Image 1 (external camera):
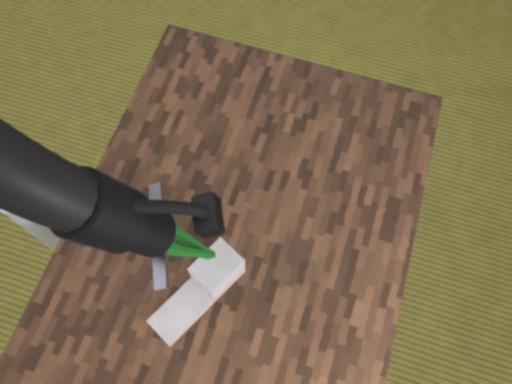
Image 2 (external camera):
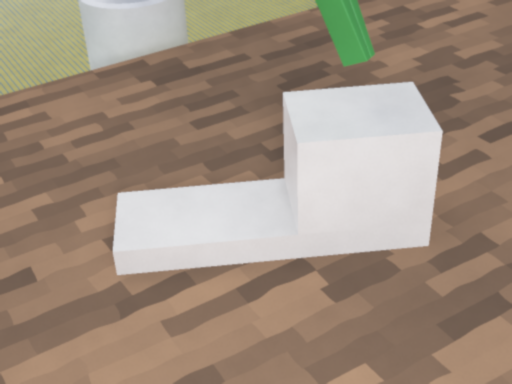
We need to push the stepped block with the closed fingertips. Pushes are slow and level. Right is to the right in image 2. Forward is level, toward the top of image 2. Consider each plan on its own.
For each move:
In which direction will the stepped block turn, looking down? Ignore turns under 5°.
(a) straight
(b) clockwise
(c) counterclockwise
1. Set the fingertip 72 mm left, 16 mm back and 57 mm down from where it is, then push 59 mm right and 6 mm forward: a
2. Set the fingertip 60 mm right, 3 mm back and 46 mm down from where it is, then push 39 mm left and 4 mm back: a
